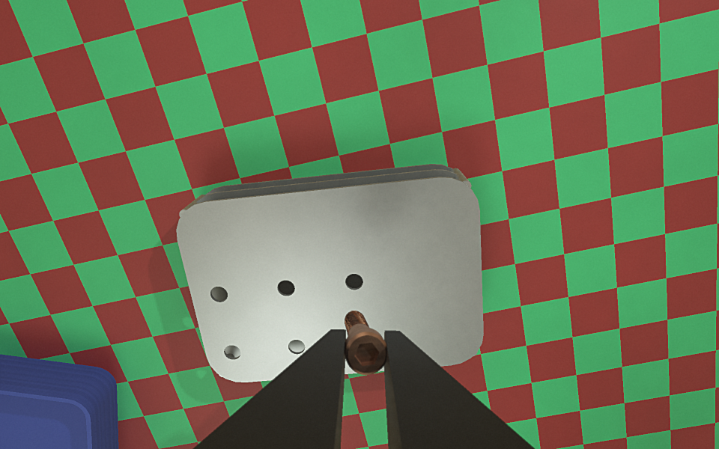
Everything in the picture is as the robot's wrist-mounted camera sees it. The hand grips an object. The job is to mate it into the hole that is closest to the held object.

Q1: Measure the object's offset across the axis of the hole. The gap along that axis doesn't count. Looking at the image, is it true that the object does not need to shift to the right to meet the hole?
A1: Yes

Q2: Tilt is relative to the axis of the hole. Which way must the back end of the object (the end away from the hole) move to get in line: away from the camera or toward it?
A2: Away from the camera

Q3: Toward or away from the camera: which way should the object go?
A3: Away from the camera

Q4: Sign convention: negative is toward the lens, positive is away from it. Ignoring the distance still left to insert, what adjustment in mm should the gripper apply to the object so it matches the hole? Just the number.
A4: 4.3

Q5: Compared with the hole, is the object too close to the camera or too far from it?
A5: Too close

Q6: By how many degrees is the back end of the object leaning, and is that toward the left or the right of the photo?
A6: 4.9°, toward the right.

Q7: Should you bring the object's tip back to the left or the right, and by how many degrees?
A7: The right, 4.9°

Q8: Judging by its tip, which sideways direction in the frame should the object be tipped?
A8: Right
